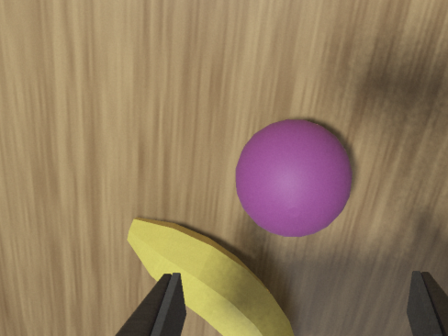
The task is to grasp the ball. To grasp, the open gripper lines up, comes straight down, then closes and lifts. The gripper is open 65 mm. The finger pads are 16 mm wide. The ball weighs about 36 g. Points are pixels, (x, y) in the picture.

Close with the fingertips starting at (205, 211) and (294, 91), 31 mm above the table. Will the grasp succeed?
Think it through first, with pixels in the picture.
Way in: clear.
The fingers overlap it by 12 mm from their tips.
They meet a corner or a slope.
That's too steep for friction to hold.
Answer: No.
